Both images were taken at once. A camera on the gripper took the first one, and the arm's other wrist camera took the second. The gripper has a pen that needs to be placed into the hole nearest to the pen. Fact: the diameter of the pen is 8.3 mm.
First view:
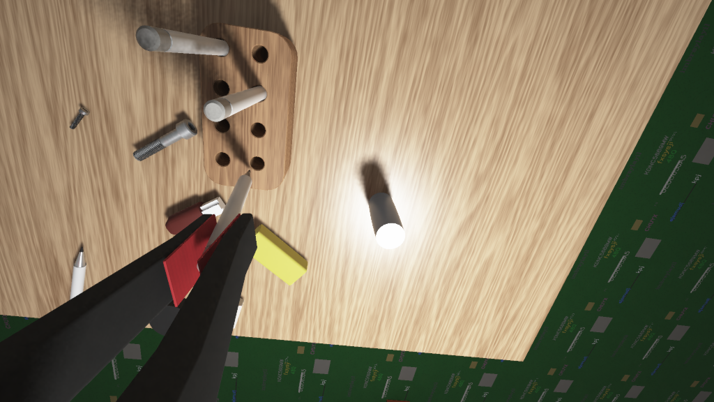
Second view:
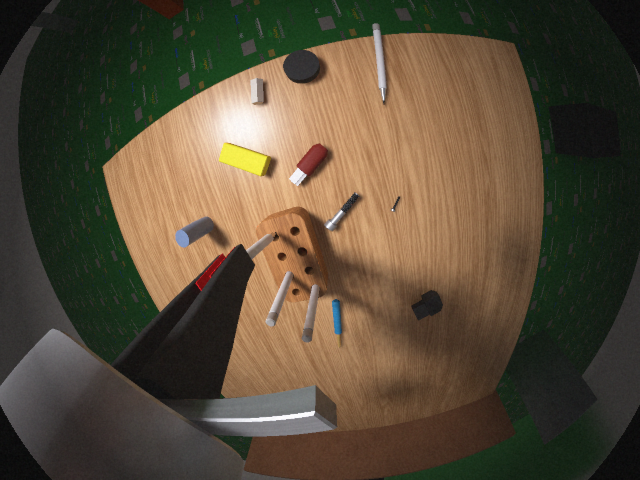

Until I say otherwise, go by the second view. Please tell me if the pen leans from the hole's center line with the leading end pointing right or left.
Right
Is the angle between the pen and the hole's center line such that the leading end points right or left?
Right
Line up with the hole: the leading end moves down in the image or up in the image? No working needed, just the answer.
Down
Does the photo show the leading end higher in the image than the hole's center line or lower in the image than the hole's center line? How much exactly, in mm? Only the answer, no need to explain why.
Higher, 5.8 mm
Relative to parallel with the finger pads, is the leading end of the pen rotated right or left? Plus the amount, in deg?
Right, 8°
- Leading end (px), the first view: (249, 170)
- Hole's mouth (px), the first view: (257, 163)
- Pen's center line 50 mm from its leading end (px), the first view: (234, 205)
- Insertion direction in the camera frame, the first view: [-0.05, -0.39, 0.92]
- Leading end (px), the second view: (276, 232)
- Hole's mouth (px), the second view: (274, 237)
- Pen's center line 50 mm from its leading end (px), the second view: (253, 250)
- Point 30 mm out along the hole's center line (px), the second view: (265, 248)
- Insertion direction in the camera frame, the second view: [0.08, -0.34, 0.94]
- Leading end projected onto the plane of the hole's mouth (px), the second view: (276, 231)
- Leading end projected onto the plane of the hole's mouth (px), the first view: (250, 169)
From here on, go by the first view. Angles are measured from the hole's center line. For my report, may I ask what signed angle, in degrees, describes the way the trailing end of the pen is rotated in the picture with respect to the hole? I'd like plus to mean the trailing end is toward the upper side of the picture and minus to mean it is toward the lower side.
-4°
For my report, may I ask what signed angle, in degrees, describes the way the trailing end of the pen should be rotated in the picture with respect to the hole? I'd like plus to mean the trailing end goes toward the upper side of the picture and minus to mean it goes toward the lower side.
+4°
